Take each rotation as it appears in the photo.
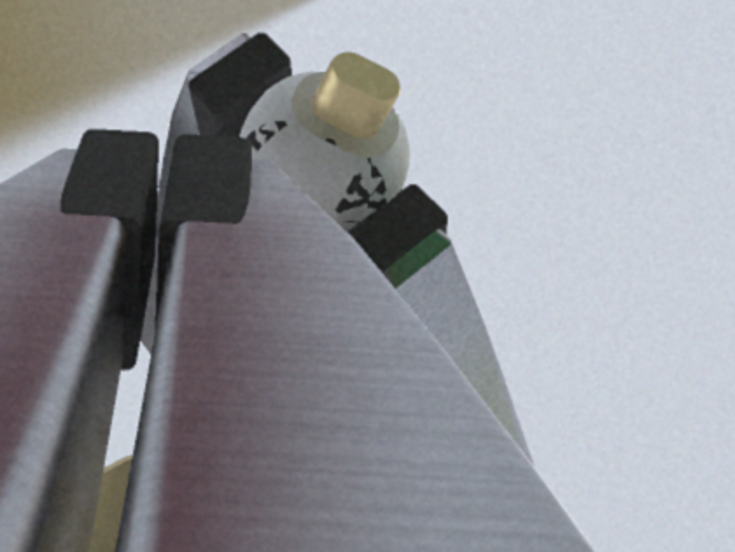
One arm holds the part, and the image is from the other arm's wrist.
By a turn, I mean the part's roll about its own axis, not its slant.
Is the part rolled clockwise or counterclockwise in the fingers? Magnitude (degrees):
counterclockwise, 29.3°
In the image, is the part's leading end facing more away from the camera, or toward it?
toward
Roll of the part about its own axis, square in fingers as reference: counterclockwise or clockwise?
counterclockwise
